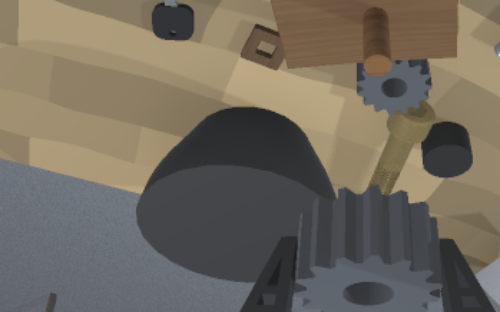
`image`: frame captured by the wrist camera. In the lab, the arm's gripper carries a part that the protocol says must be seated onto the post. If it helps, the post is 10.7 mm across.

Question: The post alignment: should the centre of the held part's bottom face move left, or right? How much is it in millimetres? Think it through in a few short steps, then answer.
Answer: Leading end at (367, 228), post at (377, 65)
Gap along the axis ≈ 78.2 mm
Pushed straight on, it lands at (365, 55)
Its miss has a component of 11.5 px left
Scale that way ≈ 2.67 px/mm
Offset = 11.5 / 2.67 = 4.3 mm
Final answer: Right, 4.3 mm
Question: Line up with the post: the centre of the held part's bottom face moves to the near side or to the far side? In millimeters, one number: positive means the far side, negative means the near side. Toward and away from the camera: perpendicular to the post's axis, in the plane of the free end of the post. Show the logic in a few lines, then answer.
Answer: Leading end at (367, 228), post at (377, 65)
Gap along the axis ≈ 78.2 mm
Pushed straight on, it lands at (365, 55)
Its miss has a component of 10.4 px to the near side
Scale that way ≈ 2.04 px/mm
Offset = 10.4 / 2.04 = 5.1 mm
Final answer: 5.1
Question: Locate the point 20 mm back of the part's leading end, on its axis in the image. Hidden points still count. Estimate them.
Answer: (368, 291)
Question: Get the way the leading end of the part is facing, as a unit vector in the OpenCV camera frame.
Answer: [0.02, -0.86, 0.50]
